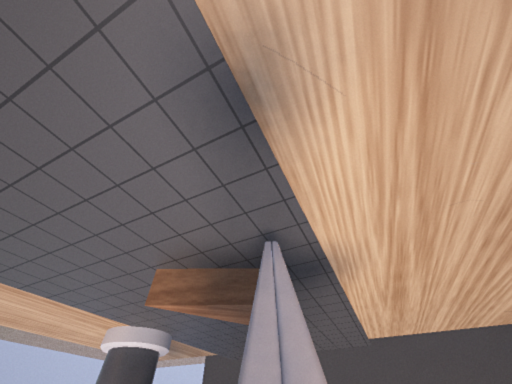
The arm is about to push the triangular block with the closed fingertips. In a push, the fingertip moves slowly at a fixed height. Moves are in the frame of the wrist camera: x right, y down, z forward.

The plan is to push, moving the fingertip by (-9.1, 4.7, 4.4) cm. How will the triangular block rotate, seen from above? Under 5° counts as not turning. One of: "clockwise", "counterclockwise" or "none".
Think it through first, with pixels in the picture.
The push goes from (271, 243) to (157, 288).
In the picture, it goes mostly left.
The center of mass is at (225, 294).
The push's line passes above the center of mass.
Pushing left, above the center of mass, turns it counterclockwise.
Answer: counterclockwise

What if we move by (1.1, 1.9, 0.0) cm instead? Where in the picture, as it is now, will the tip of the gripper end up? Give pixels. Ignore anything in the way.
(287, 275)
